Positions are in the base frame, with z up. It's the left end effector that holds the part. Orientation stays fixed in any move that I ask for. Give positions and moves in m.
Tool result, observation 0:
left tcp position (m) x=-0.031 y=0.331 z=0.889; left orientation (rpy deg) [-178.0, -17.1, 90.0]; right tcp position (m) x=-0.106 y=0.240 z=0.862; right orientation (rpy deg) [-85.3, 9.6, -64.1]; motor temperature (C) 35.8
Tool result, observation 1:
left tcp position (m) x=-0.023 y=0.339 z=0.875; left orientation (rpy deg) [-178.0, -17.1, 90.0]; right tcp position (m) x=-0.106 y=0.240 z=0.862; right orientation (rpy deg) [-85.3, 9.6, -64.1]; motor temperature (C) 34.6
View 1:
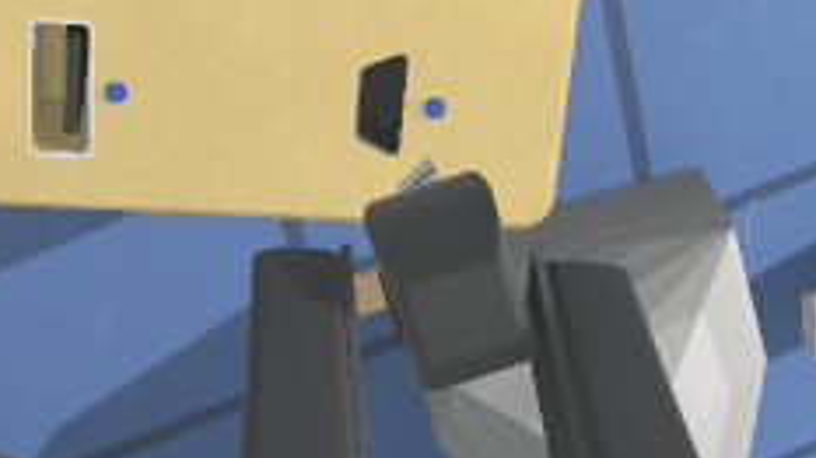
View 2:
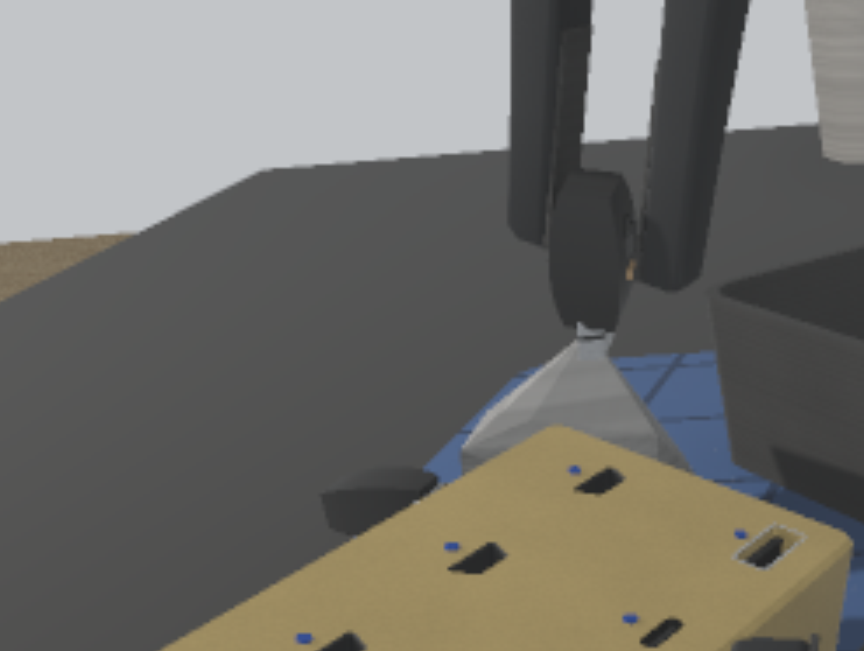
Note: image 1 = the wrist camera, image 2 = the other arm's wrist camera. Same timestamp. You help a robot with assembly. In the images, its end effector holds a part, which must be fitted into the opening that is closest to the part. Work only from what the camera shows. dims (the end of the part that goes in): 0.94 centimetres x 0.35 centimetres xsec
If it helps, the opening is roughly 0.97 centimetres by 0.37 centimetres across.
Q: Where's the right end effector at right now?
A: x=-0.106 y=0.240 z=0.862

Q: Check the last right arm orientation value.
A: [-85.3, 9.6, -64.1]
